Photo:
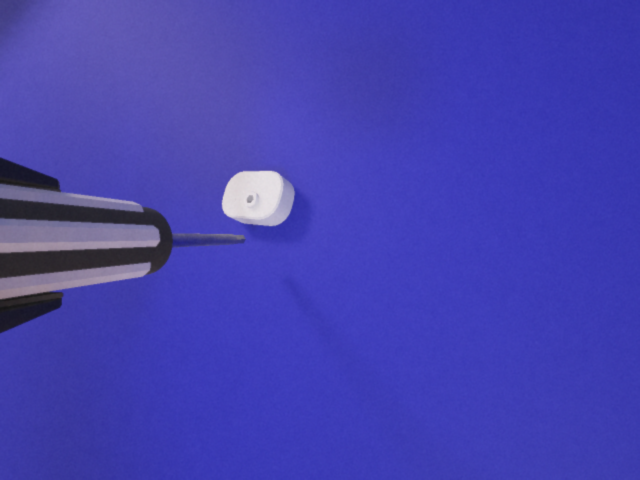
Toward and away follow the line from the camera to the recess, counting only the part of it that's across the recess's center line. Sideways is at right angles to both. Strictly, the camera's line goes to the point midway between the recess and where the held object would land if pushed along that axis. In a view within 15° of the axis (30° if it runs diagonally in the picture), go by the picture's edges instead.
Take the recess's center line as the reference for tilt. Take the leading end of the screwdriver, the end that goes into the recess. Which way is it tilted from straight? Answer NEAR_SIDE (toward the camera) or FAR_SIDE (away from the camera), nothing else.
FAR_SIDE
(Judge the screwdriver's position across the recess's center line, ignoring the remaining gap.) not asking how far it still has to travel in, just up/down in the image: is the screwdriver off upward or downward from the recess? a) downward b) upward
a
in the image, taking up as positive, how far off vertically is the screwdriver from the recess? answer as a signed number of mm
-21 mm
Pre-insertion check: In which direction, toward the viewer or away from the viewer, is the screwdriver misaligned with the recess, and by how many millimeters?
Toward the viewer, 10 mm
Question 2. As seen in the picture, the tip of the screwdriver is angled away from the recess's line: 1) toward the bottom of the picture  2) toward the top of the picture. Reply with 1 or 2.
2
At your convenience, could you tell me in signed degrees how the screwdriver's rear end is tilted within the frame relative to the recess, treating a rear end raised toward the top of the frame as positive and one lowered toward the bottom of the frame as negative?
-8.8°
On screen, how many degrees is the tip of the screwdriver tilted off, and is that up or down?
8.8°, up
